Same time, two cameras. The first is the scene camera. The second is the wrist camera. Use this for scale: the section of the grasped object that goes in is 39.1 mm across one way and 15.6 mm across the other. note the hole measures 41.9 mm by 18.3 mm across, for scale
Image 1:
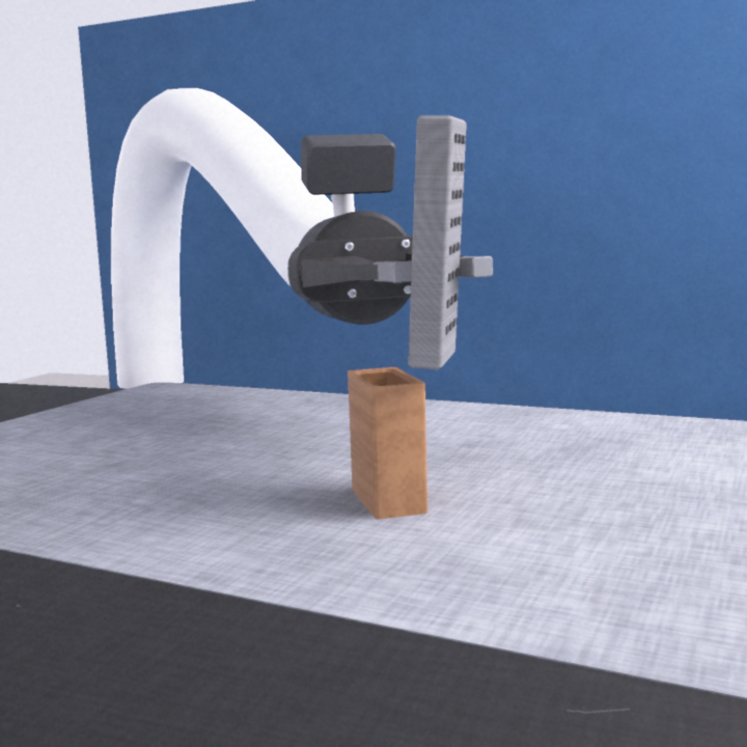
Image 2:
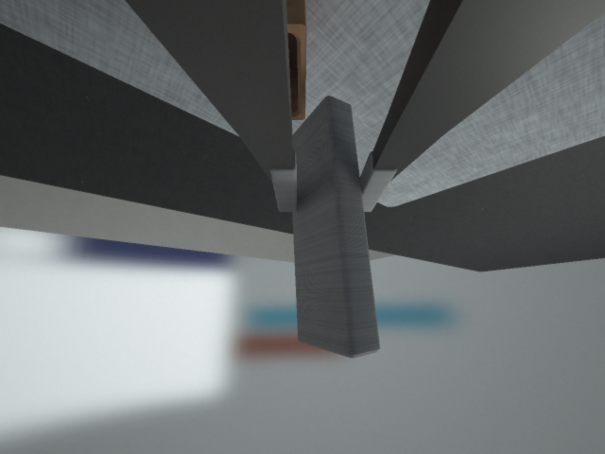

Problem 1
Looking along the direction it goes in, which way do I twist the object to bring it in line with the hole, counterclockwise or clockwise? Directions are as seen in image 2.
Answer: Twist it 30° counterclockwise.
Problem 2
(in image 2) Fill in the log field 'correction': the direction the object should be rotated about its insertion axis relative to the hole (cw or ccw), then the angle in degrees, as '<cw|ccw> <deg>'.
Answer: ccw 30
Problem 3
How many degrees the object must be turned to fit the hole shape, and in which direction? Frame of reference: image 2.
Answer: 30° counterclockwise
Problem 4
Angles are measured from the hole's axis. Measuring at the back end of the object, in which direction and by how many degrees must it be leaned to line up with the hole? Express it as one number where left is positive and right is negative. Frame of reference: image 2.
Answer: +2°
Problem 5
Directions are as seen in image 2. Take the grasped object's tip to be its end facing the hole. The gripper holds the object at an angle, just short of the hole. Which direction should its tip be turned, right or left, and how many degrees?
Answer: Right, 2 degrees
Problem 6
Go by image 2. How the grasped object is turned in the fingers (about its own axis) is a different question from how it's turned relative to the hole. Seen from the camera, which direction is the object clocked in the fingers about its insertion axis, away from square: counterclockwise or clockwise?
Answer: clockwise
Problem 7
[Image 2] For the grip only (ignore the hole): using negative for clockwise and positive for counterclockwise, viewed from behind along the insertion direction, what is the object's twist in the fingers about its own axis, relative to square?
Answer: -30°
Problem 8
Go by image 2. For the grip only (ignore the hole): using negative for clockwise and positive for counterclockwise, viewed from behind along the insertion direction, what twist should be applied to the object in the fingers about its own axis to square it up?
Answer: 30°
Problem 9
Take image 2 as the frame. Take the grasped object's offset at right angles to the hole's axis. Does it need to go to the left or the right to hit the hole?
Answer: left
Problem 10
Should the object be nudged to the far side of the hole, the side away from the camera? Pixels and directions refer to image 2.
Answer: No
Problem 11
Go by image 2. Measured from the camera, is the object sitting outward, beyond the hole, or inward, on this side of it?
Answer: Outward
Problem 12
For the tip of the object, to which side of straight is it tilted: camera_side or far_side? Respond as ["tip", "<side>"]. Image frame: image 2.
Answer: ["tip", "camera_side"]
